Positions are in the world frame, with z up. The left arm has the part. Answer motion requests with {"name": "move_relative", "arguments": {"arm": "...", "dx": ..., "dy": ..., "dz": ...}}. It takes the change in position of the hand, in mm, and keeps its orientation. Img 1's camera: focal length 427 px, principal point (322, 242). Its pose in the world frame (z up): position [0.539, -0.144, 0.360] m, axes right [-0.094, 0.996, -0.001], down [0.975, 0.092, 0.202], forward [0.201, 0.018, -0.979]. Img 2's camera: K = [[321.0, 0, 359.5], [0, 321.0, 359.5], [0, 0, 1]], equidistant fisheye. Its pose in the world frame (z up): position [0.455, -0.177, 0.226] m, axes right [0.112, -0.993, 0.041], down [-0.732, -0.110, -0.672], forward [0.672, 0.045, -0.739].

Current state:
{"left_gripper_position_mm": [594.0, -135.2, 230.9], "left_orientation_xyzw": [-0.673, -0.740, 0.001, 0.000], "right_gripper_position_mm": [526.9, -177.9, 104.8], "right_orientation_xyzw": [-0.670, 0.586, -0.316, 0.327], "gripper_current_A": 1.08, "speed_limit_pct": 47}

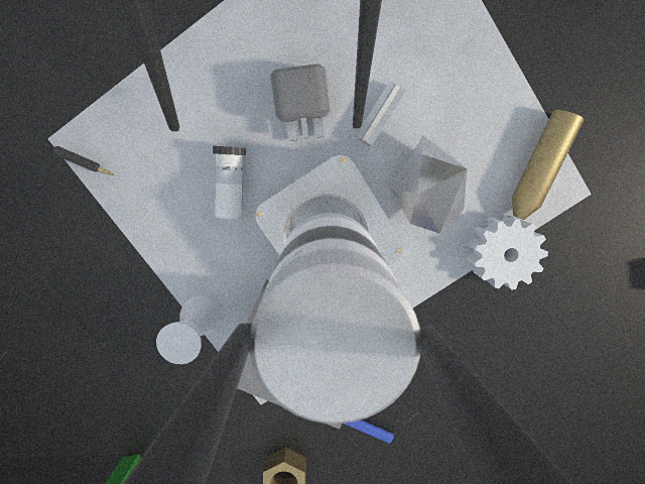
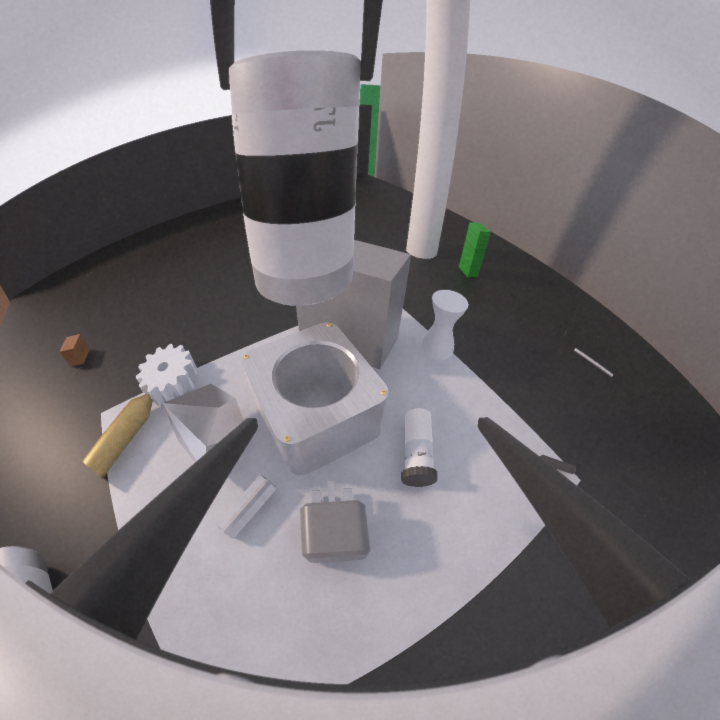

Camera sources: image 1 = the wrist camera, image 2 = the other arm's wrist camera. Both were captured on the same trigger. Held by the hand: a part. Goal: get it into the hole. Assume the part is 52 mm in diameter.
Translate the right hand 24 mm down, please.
{"name": "move_relative", "arguments": {"arm": "right", "dx": 0.0, "dy": 0.0, "dz": -24.0}}
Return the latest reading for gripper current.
1.08 A
